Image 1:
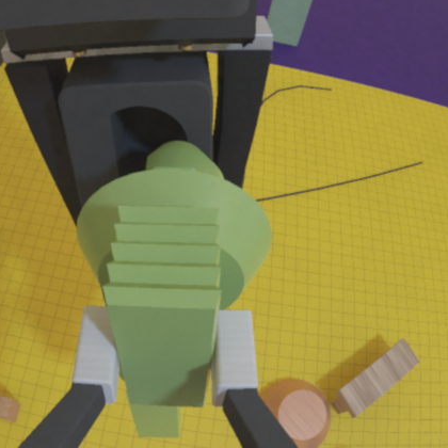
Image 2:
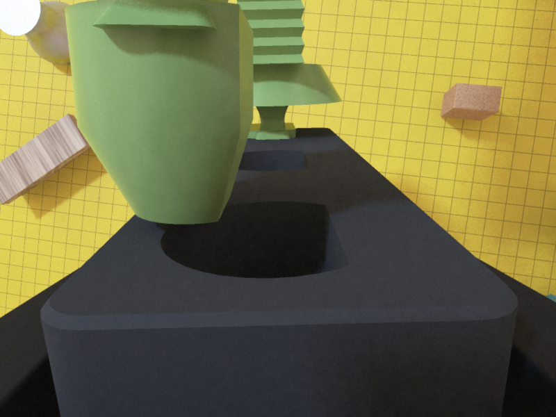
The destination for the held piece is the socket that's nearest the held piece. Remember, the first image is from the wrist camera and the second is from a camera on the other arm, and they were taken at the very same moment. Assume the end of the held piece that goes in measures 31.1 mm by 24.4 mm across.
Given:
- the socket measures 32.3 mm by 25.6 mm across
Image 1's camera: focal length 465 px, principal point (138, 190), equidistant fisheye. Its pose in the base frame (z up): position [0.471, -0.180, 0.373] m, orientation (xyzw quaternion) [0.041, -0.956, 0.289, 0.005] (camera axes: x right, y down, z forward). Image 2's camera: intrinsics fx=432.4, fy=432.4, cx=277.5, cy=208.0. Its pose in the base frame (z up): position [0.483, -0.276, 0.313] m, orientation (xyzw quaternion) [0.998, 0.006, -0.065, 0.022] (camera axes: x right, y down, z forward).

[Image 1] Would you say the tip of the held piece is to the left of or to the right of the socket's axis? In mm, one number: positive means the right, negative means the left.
13

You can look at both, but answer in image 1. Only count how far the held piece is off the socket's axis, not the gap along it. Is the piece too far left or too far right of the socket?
right

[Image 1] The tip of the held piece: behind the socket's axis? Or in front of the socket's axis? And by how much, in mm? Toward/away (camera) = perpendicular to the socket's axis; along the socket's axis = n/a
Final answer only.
4 mm behind

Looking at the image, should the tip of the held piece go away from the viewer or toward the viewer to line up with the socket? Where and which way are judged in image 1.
Toward

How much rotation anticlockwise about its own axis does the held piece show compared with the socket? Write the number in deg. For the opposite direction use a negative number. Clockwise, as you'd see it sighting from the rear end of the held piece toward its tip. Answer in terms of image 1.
-1

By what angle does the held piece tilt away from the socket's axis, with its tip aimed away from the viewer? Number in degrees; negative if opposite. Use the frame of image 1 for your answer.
-1

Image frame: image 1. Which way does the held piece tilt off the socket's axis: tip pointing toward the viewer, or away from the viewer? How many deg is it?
1° toward

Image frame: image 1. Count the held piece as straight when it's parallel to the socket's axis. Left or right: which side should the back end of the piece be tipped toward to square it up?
Right

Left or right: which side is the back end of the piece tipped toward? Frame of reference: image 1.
Left

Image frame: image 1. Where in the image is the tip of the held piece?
(178, 161)

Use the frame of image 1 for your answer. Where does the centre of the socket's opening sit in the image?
(141, 146)

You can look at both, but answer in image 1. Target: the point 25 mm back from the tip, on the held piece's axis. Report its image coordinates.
(175, 213)

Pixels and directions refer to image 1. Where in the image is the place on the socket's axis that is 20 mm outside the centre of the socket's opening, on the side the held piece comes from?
(137, 184)

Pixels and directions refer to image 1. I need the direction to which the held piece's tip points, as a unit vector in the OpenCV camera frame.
[0.10, -0.68, 0.73]

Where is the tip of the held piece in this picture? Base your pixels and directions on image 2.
(192, 207)

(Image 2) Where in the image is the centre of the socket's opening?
(271, 230)

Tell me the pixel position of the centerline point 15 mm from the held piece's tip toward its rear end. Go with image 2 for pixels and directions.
(189, 110)

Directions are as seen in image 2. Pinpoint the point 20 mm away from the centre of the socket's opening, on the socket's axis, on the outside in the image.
(267, 92)

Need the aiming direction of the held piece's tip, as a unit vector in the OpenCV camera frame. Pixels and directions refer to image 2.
[-0.01, 0.96, 0.27]

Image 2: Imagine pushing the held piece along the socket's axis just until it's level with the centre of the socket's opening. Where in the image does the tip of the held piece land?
(194, 221)

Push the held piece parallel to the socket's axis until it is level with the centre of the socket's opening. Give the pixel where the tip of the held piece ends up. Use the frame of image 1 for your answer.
(178, 157)

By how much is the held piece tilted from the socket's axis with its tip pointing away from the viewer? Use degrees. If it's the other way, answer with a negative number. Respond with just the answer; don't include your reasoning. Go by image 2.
-1

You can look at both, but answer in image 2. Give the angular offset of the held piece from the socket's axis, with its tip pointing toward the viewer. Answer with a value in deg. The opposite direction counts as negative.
1
